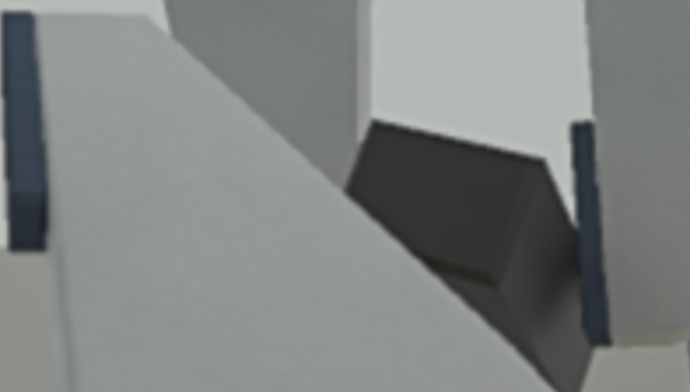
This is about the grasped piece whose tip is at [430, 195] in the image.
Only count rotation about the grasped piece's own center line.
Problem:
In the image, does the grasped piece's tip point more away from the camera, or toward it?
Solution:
Toward
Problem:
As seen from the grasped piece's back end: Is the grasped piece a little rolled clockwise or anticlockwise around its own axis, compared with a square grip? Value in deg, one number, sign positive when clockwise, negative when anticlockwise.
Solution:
-20
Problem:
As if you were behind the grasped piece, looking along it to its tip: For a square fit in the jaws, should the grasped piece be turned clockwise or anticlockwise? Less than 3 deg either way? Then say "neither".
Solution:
Clockwise
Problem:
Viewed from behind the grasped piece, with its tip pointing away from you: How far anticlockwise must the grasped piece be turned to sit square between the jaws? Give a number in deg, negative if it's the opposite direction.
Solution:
-20
